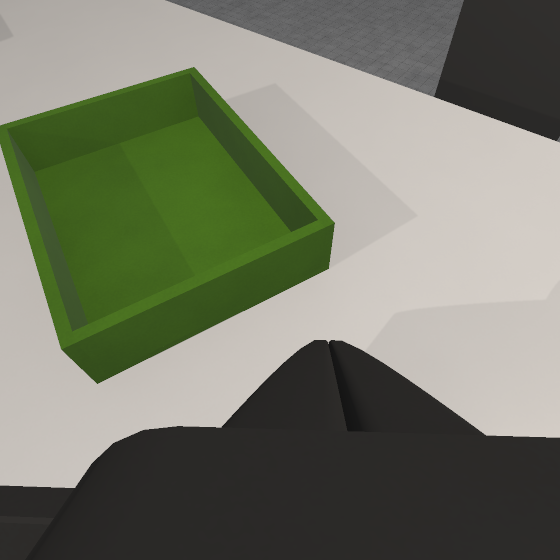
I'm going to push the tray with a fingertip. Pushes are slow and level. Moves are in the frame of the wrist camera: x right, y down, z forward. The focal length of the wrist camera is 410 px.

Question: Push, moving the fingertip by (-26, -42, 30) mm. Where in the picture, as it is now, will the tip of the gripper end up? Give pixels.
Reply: (246, 228)

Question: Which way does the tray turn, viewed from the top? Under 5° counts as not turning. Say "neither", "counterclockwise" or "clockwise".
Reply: counterclockwise

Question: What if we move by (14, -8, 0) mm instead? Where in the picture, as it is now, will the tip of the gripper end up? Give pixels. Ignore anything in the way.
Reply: (374, 334)

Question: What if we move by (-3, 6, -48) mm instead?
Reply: (341, 446)

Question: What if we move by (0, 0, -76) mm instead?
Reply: (409, 502)
